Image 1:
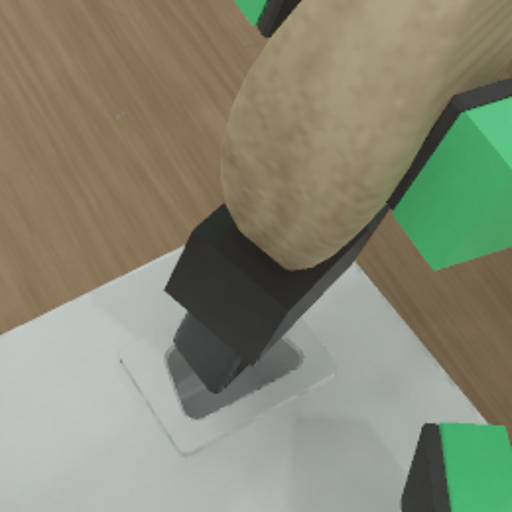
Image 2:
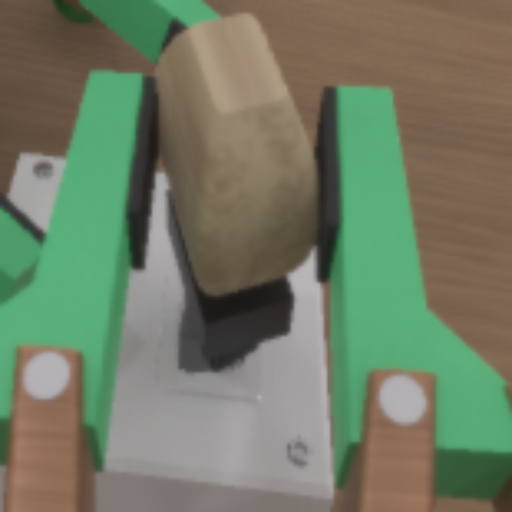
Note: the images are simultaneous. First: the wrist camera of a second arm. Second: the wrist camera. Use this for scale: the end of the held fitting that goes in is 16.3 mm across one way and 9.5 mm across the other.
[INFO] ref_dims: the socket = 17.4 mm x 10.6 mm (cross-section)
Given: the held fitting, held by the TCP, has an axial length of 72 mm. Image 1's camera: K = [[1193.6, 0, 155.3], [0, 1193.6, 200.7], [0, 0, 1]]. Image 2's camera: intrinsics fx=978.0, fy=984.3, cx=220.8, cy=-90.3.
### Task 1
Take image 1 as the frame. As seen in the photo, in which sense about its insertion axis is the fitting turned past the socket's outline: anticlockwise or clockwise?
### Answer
anticlockwise
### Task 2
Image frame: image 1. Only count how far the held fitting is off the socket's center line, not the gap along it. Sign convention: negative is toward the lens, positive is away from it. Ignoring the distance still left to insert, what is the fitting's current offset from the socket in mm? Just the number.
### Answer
1.6
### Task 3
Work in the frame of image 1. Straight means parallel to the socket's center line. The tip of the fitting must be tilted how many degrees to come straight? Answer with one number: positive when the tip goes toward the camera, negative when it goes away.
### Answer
-2°
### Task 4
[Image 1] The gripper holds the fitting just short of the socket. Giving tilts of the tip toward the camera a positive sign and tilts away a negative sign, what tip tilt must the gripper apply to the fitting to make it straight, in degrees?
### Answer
-2°
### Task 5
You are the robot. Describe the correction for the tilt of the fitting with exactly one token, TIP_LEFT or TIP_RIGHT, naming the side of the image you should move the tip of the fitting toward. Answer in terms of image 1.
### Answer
TIP_RIGHT
